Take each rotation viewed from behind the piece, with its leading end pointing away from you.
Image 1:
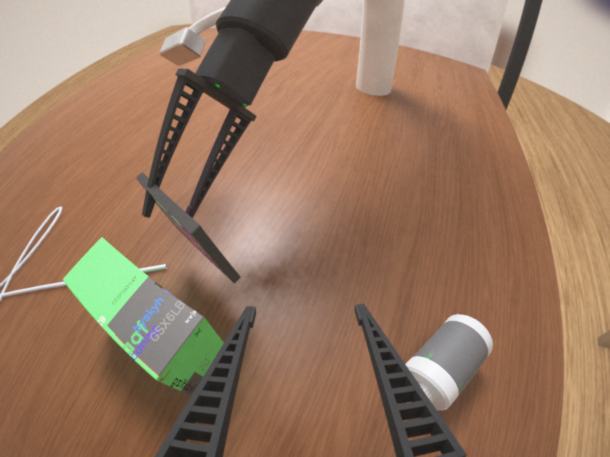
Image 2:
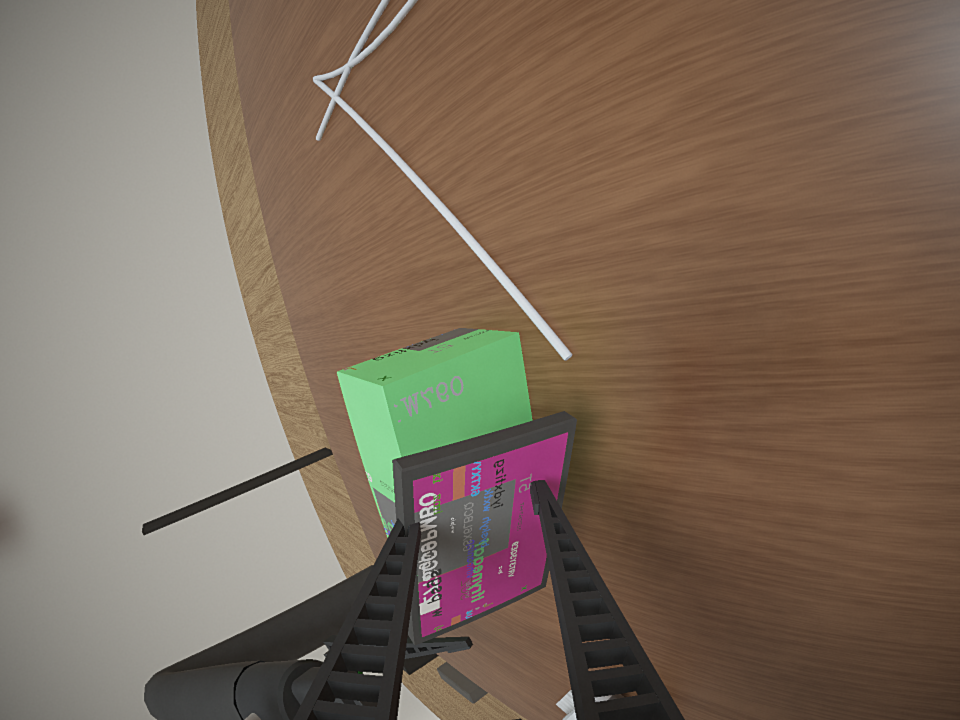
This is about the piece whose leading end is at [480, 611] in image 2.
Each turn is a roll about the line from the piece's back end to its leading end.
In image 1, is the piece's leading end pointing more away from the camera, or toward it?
toward
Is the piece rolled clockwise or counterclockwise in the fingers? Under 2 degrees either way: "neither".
counterclockwise
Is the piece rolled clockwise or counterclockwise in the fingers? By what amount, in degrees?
counterclockwise, 31 degrees
